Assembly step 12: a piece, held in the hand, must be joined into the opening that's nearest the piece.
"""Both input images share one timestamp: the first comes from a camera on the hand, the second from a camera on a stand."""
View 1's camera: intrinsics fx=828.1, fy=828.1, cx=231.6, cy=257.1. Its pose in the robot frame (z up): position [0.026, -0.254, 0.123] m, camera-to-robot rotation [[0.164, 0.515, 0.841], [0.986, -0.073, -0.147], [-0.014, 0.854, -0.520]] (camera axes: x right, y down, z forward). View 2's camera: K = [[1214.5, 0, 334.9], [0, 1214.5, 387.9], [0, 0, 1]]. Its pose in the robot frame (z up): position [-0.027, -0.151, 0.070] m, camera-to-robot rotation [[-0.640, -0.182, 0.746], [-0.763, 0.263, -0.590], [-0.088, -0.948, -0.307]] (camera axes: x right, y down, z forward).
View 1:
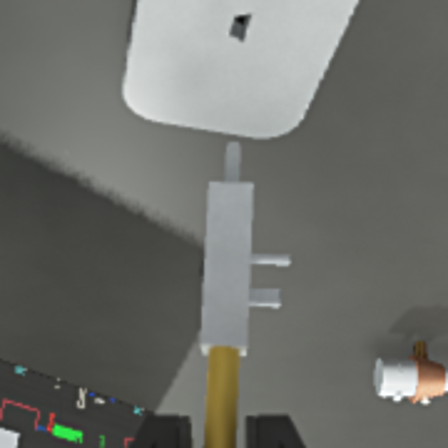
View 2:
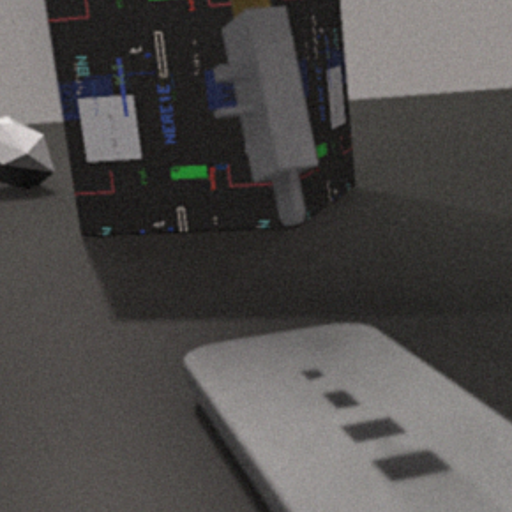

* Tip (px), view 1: (233, 146)
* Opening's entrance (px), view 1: (239, 27)
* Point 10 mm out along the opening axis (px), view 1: (239, 67)
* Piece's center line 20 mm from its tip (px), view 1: (228, 260)
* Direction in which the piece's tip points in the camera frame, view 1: [0.04, -0.97, 0.26]
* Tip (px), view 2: (295, 223)
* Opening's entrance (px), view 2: (313, 373)
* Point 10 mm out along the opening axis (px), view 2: (307, 317)
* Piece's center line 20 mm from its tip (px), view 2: (271, 105)
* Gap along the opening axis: 25.7 mm
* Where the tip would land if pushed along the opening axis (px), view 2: (310, 369)
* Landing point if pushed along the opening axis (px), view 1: (235, 37)
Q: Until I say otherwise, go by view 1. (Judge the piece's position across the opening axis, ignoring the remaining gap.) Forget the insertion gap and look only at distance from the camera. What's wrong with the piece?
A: Too far from the camera.
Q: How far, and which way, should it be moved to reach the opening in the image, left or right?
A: 0.8 mm right
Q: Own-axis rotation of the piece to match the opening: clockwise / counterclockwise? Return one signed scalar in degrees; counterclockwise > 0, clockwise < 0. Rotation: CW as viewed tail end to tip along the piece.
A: -14
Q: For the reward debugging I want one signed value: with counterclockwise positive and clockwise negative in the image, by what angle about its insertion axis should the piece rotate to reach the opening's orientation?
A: -14°
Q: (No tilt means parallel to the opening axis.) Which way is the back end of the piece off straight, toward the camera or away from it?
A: Away from the camera, by 16°.
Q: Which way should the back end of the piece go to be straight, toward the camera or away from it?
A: Toward the camera, by 16°.
